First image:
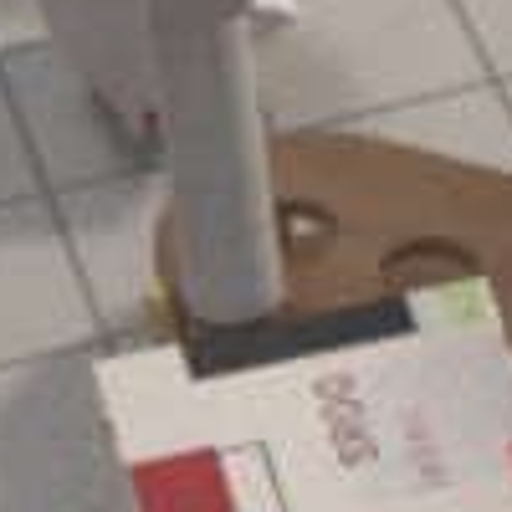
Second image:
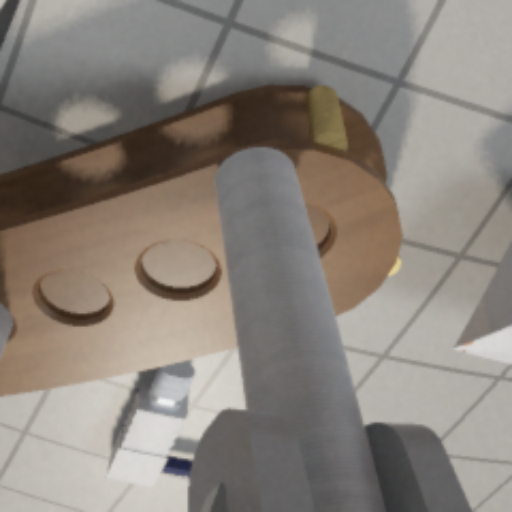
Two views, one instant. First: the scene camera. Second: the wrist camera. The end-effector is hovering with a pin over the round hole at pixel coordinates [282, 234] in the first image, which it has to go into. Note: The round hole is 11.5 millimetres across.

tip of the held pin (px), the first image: [234, 295]
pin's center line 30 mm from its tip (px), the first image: [203, 71]
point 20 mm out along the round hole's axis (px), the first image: [267, 101]
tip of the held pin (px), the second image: [255, 178]
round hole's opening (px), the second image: [292, 235]
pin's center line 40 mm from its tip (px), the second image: [304, 420]
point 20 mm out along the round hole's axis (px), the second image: [298, 333]
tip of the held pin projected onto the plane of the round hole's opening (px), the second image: [255, 174]
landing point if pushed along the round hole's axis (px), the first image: [235, 302]
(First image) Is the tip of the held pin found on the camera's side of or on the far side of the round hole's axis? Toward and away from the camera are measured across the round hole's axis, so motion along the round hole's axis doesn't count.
camera's side
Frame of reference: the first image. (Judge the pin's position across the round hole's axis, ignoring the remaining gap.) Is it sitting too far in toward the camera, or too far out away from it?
Too far in toward the camera
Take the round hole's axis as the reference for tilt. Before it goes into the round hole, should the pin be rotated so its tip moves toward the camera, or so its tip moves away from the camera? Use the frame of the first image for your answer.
It should be rotated so its tip moves away from the camera.
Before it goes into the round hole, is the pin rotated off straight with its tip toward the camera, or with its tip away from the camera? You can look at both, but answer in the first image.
It's rotated with its tip toward the camera.
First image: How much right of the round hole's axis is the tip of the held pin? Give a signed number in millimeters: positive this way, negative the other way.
-6.4
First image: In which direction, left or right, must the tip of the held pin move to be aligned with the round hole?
right
